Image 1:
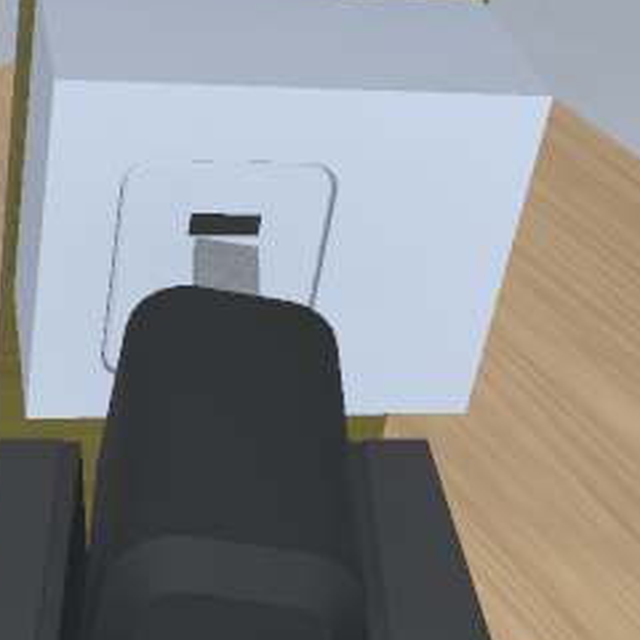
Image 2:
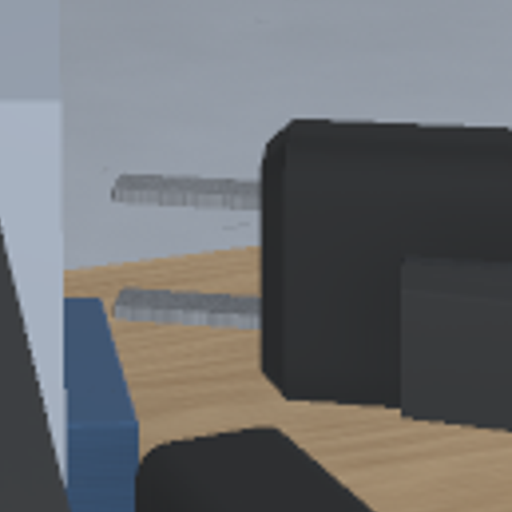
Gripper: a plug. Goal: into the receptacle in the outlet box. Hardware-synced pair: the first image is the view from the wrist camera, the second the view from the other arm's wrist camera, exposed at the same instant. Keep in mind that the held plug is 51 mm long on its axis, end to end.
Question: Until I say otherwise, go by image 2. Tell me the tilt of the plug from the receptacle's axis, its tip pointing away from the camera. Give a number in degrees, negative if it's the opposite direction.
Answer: +9
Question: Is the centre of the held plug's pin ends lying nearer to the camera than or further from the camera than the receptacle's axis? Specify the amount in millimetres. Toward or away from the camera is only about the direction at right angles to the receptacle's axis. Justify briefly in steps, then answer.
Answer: Image 2: tip at (115,245), receptacle at (62,251)
Image 1: tip at (213,296), receptacle at (217,274)
Let g be the gap along the axis, d the offset away from image 2's camera, and s the offset downward in image 2
s ≈ -0.7 mm
In image 2 it looks 5.7 mm out along the axis: 1.0 g = 5.7
In image 1 it looks -1.0 mm across the axis (right is positive): 0.75 d - 0.66 s = -1.0
Solving: g = 5.7 mm, d = -1.9 mm
Answer: 1.9 mm nearer
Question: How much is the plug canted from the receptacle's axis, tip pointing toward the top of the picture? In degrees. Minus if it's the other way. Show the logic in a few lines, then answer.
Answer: Tip at (115,245)
20 mm back along its center line: (306,257)
If it were straight, that would be at (305,247)
The difference has a component of 10.2 px toward the bottom of the picture
At about 9.67 px/mm, that's 10.2 / 9.67 = 1.1 mm
Its back end leans asin(1.1 / 20) = 3° that way, so its tip points toward the top of the picture
Answer: +3
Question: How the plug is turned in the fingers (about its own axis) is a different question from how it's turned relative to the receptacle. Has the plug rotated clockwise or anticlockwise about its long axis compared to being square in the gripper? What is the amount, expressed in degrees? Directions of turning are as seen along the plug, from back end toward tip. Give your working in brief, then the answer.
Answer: Across its tip, its midline runs from (115,180) to (115,309)
Square in the fingers, that would run from (113,185) to (117,304)
So it's rolled about 11° clockwise
Answer: 11° clockwise
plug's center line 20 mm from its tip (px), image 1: (213,425)
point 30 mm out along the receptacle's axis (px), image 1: (273,471)
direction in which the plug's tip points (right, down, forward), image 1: [0.00, -0.50, 0.86]
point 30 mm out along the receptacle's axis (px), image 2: (344,254)
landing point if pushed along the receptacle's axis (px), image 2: (62,245)
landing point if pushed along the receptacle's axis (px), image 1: (204,264)
